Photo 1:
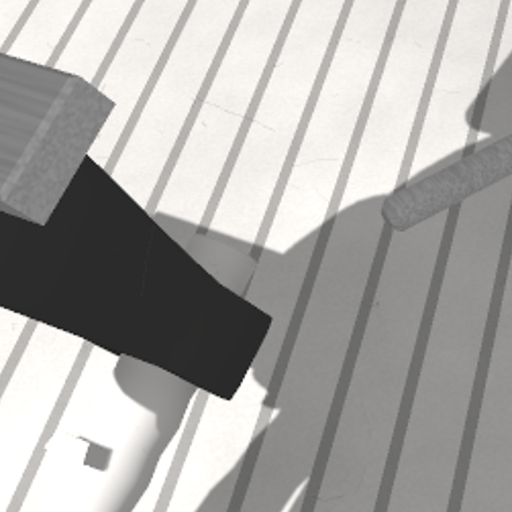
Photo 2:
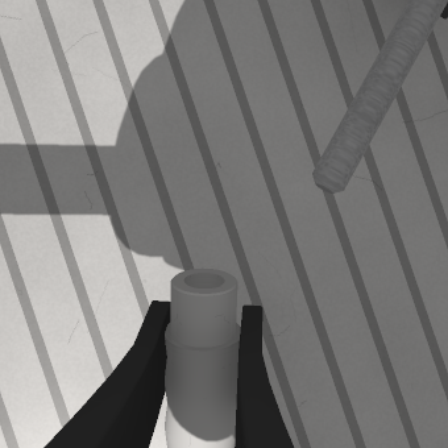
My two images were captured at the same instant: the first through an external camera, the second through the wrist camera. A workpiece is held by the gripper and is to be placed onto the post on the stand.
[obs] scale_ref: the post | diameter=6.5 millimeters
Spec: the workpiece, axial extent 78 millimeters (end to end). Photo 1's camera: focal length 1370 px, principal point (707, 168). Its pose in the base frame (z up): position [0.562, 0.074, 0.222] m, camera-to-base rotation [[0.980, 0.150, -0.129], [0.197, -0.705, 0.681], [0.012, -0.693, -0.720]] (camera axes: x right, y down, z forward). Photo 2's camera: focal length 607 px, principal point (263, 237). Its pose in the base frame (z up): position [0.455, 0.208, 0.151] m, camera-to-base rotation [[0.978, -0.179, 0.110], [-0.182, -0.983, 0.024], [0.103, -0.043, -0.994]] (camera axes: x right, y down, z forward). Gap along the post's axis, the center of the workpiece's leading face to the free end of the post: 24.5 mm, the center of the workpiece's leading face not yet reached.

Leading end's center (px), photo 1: (225, 248)
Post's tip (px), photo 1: (386, 219)
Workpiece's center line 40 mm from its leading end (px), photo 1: (104, 473)
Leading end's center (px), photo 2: (204, 280)
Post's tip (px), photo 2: (324, 188)
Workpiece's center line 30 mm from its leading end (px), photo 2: (201, 426)
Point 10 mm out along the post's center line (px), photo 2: (297, 237)
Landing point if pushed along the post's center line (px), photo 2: (273, 158)
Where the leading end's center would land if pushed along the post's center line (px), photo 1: (356, 182)

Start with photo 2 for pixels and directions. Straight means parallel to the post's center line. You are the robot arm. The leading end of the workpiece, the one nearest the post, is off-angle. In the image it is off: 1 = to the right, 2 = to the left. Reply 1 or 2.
2

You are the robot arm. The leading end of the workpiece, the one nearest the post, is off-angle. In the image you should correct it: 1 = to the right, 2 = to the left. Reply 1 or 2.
1

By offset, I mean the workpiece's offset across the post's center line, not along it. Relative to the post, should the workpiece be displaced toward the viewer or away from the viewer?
Away from the viewer

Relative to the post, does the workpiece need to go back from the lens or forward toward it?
Back from the lens, 1.0 mm.

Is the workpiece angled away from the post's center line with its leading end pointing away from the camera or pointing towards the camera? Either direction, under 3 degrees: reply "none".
Towards

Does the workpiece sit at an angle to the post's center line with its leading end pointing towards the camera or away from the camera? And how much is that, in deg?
Towards, 26 degrees

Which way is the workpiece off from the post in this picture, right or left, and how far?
Left, 10.5 mm
